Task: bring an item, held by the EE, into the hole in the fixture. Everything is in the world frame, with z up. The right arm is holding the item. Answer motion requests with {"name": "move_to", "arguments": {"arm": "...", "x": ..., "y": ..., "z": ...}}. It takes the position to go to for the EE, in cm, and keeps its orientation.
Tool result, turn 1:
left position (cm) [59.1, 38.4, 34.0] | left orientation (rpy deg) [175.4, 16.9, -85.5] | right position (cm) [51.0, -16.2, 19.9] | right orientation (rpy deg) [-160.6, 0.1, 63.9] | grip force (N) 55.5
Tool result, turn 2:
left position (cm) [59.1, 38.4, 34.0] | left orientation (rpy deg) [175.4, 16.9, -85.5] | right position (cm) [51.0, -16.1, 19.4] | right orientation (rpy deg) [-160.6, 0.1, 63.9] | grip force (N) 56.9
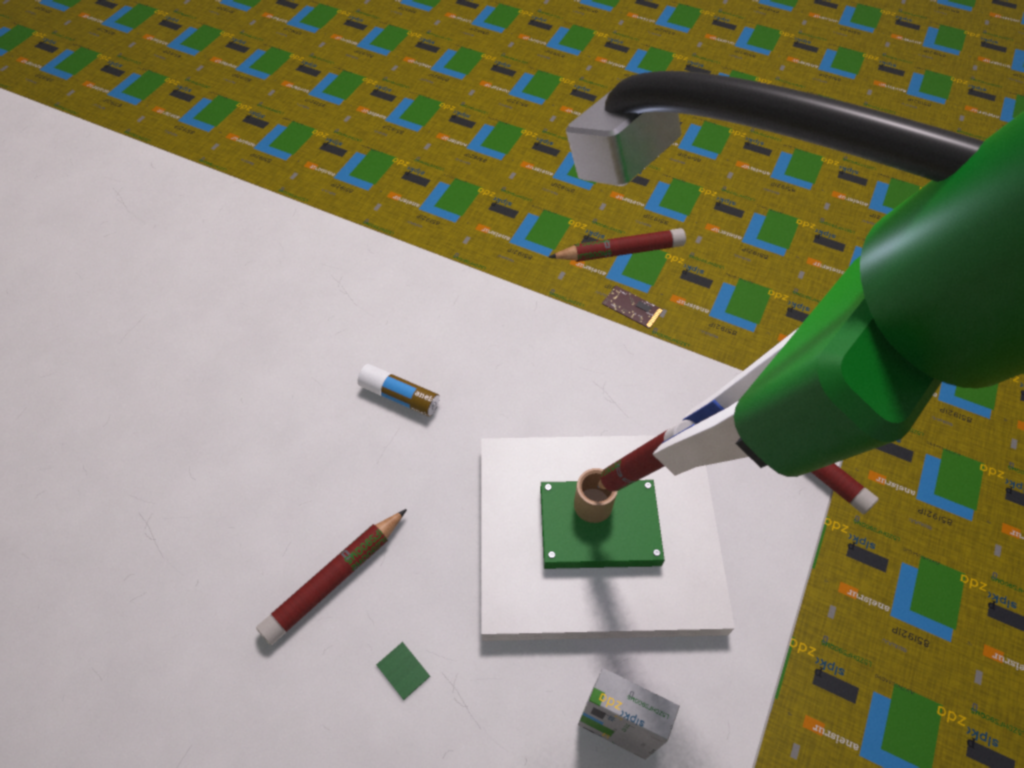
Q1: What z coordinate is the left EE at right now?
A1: 34.0
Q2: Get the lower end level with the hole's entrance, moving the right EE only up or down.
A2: {"name": "move_to", "arguments": {"arm": "right", "x": 51.0, "y": -16.1, "z": 18.5}}
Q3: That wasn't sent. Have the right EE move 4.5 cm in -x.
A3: {"name": "move_to", "arguments": {"arm": "right", "x": 46.5, "y": -16.1, "z": 19.4}}
